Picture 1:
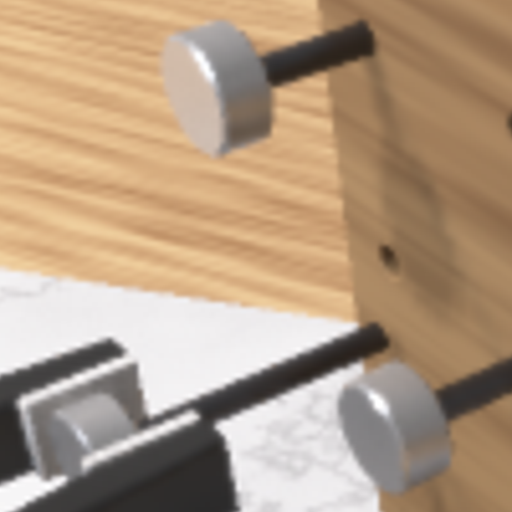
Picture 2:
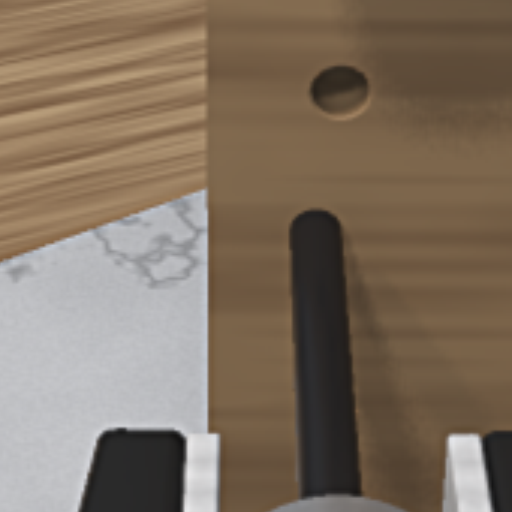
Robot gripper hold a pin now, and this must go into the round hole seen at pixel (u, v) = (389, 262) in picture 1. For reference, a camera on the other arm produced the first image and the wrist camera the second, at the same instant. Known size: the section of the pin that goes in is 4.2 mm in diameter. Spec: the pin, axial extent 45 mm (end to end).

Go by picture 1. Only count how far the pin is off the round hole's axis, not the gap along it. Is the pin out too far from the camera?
Yes

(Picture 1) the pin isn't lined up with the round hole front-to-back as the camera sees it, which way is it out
back, away from the camera

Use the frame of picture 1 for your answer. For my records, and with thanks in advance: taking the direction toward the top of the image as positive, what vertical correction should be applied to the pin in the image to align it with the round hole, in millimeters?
+8.6 mm
